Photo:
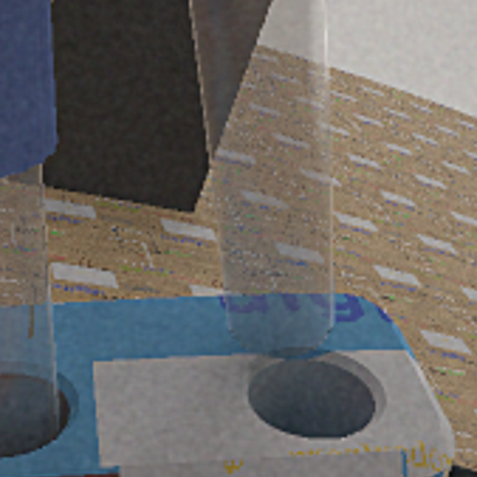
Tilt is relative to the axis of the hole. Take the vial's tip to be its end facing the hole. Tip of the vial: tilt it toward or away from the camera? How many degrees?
Toward, 6.0°
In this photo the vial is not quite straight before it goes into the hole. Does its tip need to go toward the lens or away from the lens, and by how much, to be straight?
Toward the lens, 6.0°
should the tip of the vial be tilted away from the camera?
no
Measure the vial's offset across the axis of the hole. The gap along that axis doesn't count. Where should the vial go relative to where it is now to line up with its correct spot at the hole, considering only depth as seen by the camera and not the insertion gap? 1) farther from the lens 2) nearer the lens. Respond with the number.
2
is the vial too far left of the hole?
yes
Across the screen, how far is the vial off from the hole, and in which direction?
3.5 mm to the left
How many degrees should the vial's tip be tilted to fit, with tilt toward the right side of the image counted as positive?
-7.1°
